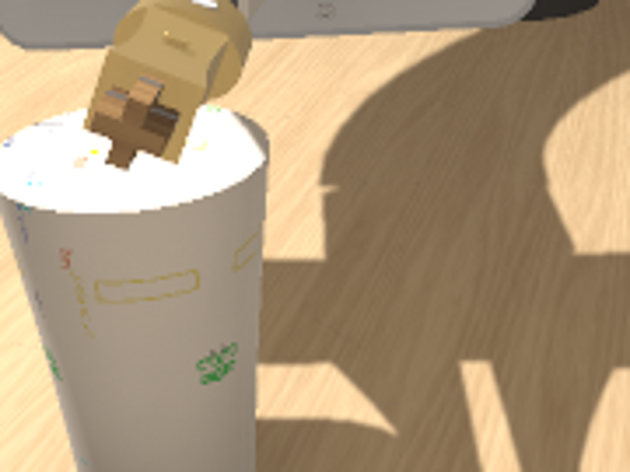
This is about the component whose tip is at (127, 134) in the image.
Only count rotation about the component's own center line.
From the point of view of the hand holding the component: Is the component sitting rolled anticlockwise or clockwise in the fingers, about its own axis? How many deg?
25.1° anticlockwise
